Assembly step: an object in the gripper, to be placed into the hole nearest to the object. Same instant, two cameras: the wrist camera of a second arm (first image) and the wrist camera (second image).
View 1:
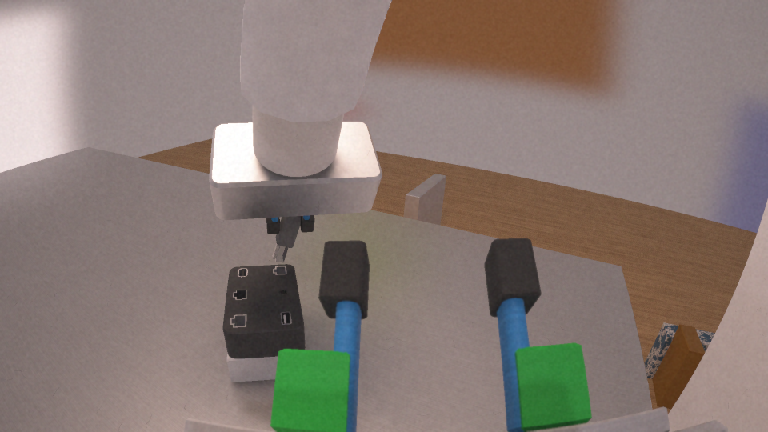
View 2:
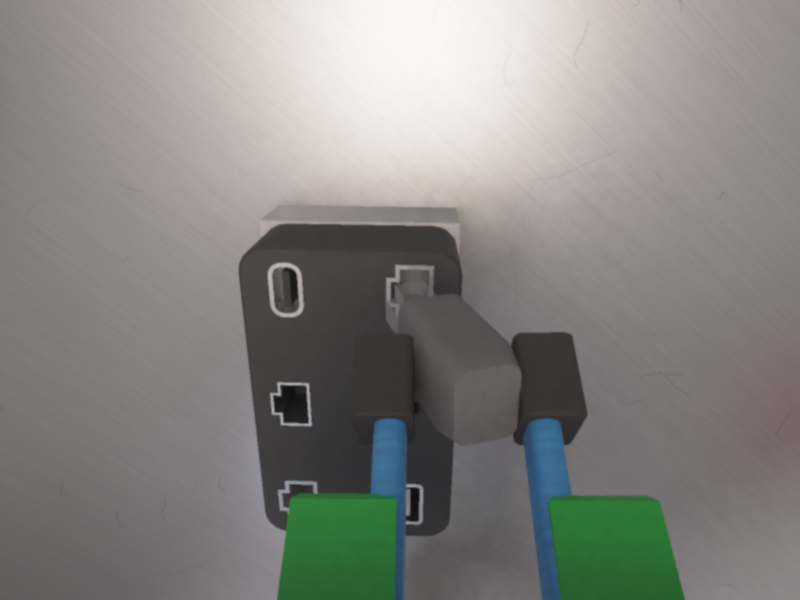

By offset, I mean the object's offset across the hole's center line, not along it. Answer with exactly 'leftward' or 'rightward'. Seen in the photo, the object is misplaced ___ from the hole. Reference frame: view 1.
leftward
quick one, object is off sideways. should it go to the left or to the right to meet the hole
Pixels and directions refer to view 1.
to the right
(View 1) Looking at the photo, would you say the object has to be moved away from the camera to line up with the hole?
No
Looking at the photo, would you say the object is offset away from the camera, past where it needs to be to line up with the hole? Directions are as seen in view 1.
Yes
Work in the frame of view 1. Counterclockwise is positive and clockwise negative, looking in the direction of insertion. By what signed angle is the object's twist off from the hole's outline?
+2°
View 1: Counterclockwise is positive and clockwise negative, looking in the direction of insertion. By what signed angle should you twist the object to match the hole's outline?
-2°
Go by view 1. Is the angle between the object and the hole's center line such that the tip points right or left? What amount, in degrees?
18 deg left
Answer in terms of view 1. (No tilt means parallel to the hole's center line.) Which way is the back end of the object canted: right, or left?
It's canted right.
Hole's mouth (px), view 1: (280, 270)
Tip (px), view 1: (279, 258)
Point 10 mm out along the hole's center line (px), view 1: (280, 259)
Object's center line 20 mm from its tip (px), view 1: (285, 236)
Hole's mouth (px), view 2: (414, 293)
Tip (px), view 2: (409, 306)
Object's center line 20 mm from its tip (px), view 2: (439, 344)
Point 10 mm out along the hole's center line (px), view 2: (413, 309)
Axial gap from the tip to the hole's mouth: 10.5 mm
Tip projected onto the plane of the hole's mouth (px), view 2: (410, 290)
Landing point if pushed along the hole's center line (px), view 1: (279, 270)
